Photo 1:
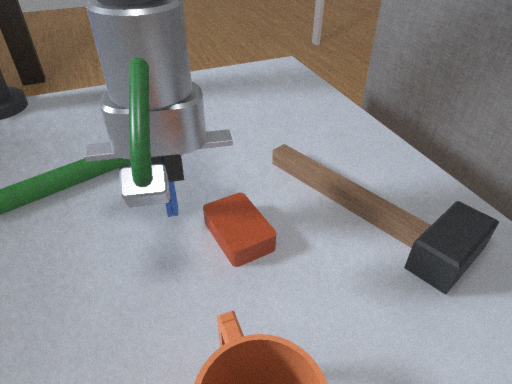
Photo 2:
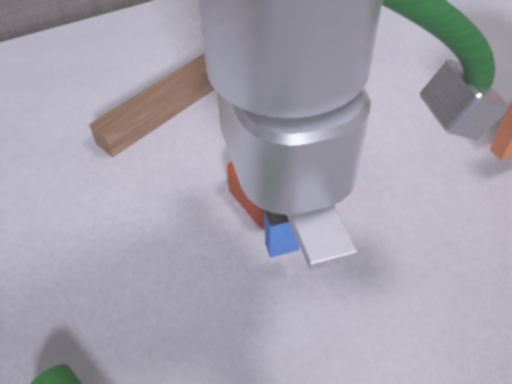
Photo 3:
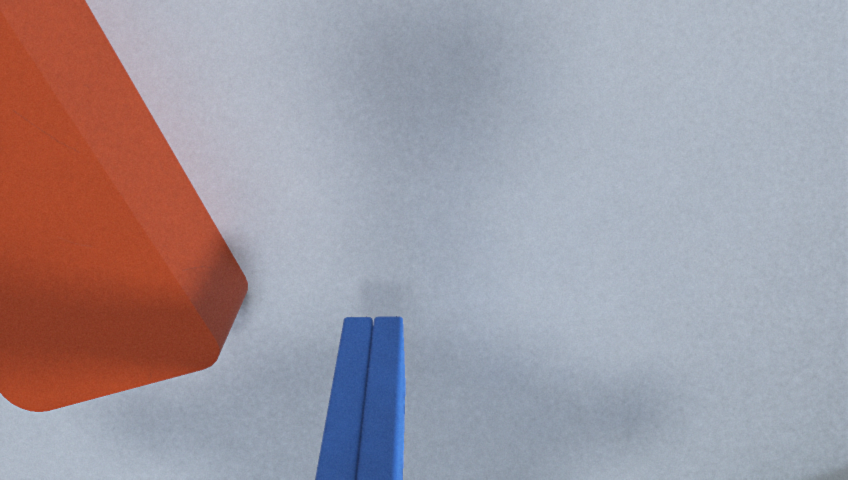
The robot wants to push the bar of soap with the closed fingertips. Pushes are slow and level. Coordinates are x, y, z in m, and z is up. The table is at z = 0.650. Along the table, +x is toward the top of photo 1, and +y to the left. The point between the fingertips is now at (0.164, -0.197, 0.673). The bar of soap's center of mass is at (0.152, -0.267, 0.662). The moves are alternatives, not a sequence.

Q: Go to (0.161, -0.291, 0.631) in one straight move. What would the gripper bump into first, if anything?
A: The bar of soap

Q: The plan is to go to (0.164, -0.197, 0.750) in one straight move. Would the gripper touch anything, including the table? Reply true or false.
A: false

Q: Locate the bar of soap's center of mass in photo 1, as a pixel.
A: (238, 227)

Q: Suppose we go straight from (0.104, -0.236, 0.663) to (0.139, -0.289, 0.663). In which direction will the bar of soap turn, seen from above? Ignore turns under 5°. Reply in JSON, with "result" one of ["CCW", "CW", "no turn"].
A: {"result": "CCW"}

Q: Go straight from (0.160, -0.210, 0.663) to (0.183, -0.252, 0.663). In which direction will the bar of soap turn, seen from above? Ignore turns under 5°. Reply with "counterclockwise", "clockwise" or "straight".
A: clockwise

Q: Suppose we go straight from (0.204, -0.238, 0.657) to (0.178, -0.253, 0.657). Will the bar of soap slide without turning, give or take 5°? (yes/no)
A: yes

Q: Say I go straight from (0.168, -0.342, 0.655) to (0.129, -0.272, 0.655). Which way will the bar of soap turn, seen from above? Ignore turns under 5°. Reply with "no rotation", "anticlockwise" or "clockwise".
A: clockwise

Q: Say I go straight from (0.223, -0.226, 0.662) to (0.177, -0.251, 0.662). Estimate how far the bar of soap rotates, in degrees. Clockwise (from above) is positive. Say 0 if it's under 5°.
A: 0

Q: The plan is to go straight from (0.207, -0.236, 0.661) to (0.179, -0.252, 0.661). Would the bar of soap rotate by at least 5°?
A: No

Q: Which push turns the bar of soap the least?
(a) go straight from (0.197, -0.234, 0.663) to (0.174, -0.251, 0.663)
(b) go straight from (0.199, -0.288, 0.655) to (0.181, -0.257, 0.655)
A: (a)
